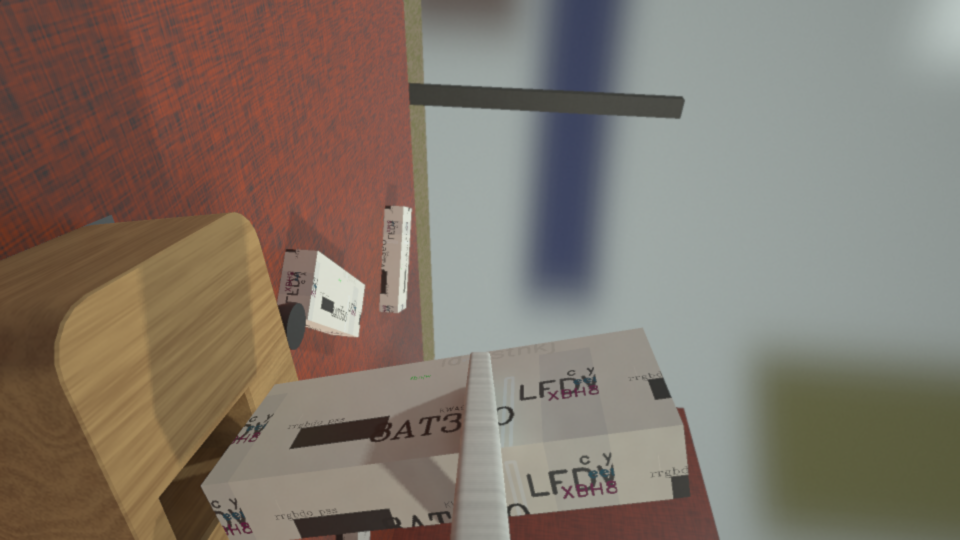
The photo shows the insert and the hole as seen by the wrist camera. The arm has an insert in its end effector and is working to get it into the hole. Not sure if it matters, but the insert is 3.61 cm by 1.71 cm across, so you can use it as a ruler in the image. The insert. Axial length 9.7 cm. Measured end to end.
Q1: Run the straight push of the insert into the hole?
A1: No. Swing the insert's back end 5.0° down in the image and 3.8° farther from the camera, pivoting on its tip. Move the insert 2 mm down in the image and 2 mm farther from the camera. Then guide it straight in.
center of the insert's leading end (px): (255, 456)
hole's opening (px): (222, 467)
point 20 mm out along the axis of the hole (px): (299, 465)
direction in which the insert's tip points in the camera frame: [-0.97, 0.17, 0.15]
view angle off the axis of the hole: 58.1°
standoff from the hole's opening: 10 mm
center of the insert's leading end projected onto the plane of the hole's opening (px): (218, 458)
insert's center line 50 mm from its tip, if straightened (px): (459, 450)
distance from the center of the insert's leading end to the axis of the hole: 3 mm
